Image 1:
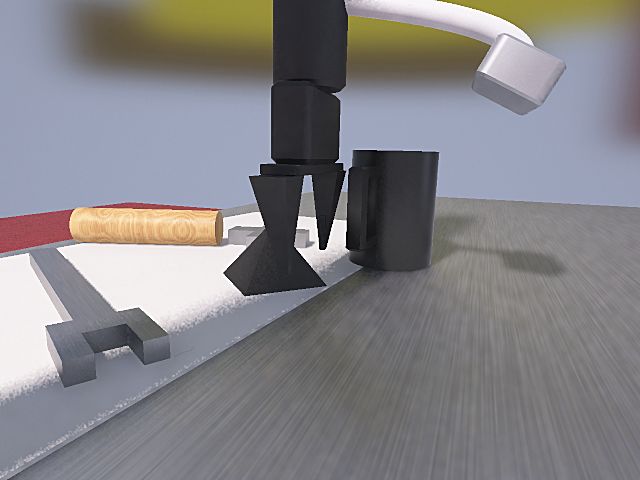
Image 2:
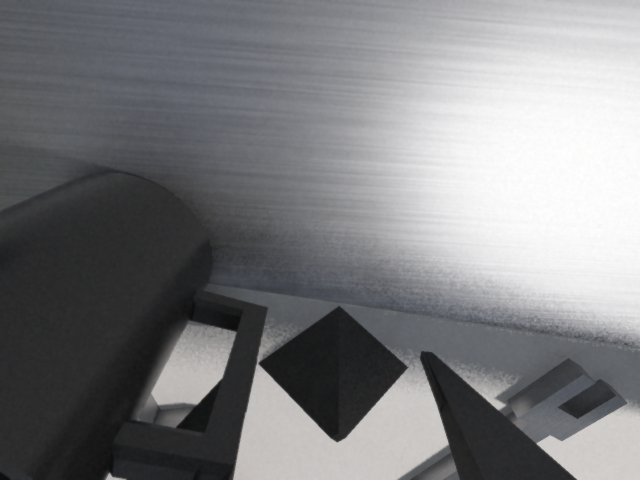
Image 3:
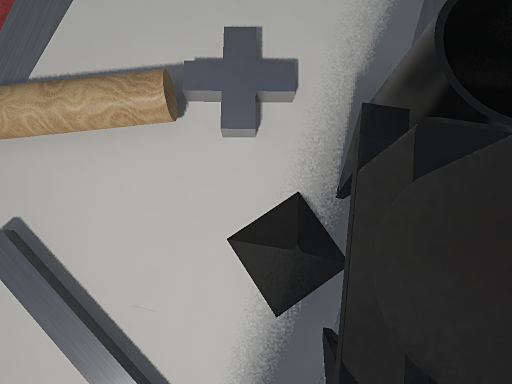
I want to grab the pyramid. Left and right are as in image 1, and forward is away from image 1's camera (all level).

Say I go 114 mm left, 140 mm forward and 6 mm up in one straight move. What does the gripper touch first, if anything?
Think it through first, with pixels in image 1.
Path of the gripper's tip: [306, 260] to [197, 219]
Height above the table: 16 mm to 22 mm
After 28 mm, a finger hits the pyramid at [259, 263].
Answer: The pyramid
